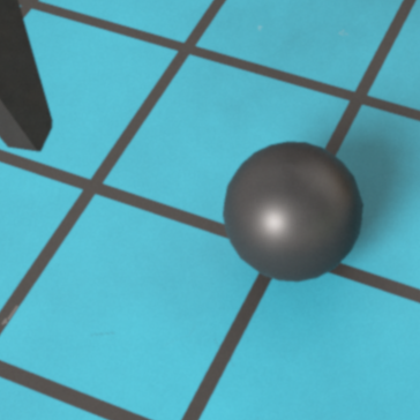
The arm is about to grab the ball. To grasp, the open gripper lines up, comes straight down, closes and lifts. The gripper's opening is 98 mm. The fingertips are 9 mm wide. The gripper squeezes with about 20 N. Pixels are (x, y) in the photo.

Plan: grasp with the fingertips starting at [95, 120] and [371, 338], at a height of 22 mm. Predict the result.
A finger catches its edge, and pushes it aside.
